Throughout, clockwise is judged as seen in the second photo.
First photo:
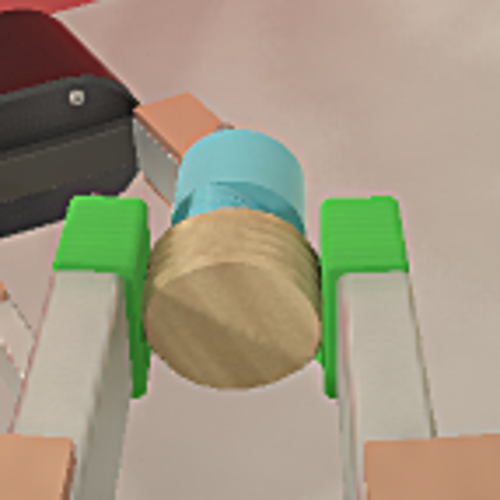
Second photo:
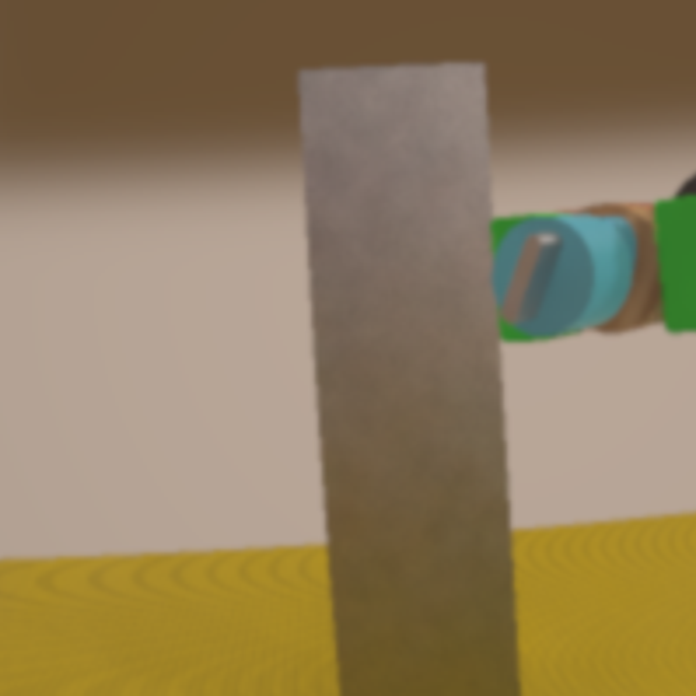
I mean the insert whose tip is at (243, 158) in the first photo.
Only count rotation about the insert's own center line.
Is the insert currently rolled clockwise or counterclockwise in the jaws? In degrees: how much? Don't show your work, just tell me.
27.8° clockwise

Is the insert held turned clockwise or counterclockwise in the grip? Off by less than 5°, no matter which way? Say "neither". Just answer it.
clockwise
